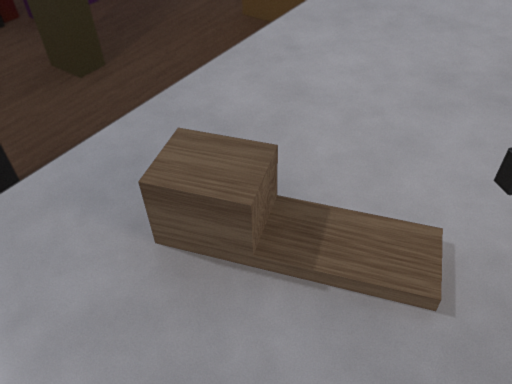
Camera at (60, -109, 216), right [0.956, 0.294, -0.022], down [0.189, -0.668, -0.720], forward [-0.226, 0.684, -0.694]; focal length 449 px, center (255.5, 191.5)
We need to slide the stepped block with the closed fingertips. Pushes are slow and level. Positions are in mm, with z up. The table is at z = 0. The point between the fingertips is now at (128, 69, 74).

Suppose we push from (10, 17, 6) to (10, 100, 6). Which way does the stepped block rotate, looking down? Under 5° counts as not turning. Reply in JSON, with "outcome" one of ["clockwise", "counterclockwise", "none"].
{"outcome": "counterclockwise"}
